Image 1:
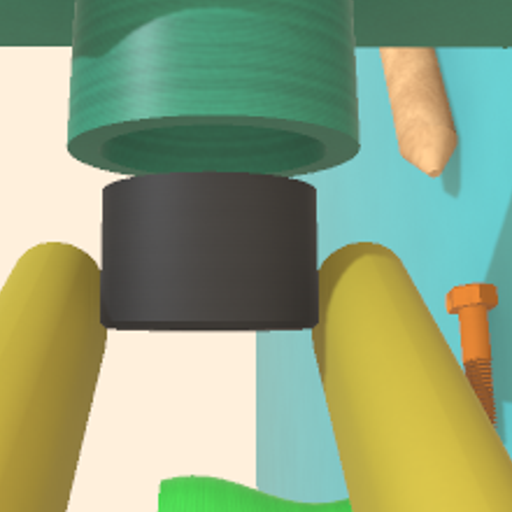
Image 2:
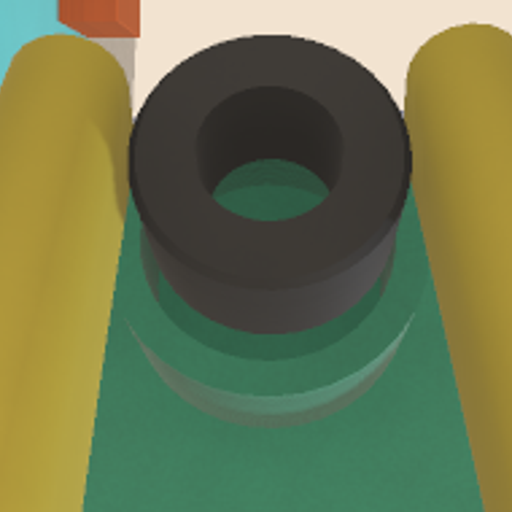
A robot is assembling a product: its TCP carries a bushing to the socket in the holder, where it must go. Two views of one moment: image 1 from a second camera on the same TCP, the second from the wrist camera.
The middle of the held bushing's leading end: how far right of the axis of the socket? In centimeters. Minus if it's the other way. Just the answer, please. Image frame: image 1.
-0.05
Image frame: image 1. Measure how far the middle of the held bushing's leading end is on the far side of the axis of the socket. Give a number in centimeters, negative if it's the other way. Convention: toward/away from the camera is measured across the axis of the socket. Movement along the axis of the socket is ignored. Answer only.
0.08
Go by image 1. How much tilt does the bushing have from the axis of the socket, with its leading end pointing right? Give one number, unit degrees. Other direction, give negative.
0
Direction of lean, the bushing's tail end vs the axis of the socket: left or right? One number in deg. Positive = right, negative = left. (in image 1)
0
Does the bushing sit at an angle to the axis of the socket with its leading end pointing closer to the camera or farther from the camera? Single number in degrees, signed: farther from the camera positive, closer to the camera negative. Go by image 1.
0
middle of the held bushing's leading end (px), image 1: (209, 193)
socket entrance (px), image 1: (213, 154)
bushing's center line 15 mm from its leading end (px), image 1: (209, 305)
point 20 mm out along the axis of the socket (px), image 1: (213, 303)
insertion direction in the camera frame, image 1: [0.00, -0.95, 0.32]
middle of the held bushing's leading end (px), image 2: (271, 216)
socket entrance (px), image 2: (267, 237)
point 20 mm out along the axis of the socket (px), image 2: (265, 172)
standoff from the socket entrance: 0.52 cm
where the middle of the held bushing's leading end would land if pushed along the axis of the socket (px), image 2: (271, 231)
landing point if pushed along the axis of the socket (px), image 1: (209, 155)
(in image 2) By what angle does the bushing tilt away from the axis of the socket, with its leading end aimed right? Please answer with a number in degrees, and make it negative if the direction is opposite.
0
